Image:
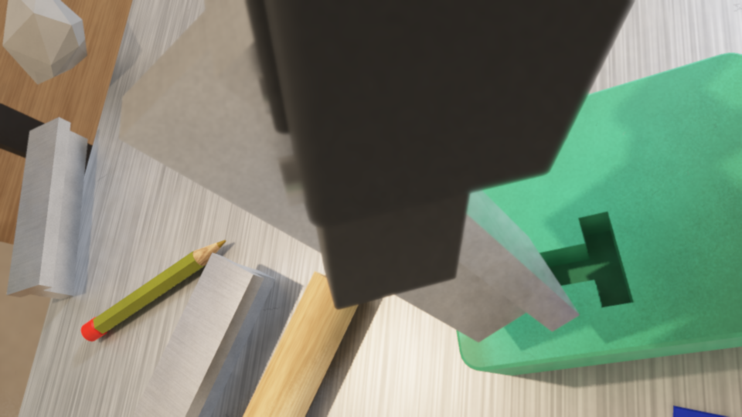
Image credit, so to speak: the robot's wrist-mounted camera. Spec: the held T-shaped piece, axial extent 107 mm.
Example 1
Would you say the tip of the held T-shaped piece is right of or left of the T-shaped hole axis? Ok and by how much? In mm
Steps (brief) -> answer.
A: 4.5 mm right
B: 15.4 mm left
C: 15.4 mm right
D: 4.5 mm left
Tip at [510, 300], T-shaped hole at [570, 264]
Gap along the axis ≈ 16.0 mm
Pushed straight in, it lands at [521, 308]
Its miss has a component of 54.1 px left
Scale that way ≈ 3.51 px/mm
Offset = 54.1 / 3.51 = 15.4 mm
So: B

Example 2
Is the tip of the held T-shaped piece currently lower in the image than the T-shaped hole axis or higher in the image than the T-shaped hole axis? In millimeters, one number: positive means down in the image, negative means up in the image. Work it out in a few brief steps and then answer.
Tip at [510, 300], T-shaped hole at [570, 264]
Gap along the axis ≈ 16.0 mm
Pushed straight in, it lands at [521, 308]
Its miss has a component of 39.8 px down in the image
Scale that way ≈ 3.37 px/mm
Offset = 39.8 / 3.37 = 11.8 mm
So: 11.8

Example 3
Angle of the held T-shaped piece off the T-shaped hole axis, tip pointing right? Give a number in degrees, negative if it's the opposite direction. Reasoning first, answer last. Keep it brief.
Tip at [510, 300]
50 mm back along its center line: [410, 225]
If it were straight, that would be at [458, 261]
The difference has a component of 50.2 px left
At about 4.79 px/mm, that's 50.2 / 4.79 = 10.5 mm
Its upper end leans asin(10.5 / 50) = 12° that way, so its tip points right
So: 12

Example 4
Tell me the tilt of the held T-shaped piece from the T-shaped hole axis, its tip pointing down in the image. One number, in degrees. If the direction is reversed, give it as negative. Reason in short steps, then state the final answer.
Tip at [510, 300]
50 mm back along its center line: [410, 225]
If it were straight, that would be at [458, 261]
The difference has a component of 44.0 px up in the image
At about 4.81 px/mm, that's 44.0 / 4.81 = 9.1 mm
Its upper end leans asin(9.1 / 50) = 10° that way, so its tip points down in the image
So: 10

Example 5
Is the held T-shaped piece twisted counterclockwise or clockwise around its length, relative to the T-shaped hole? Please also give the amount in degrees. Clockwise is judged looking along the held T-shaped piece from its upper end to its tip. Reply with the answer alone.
counterclockwise, 20°

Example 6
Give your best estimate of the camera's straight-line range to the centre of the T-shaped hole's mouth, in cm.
16.8 cm

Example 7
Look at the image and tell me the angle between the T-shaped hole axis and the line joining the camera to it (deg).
13°
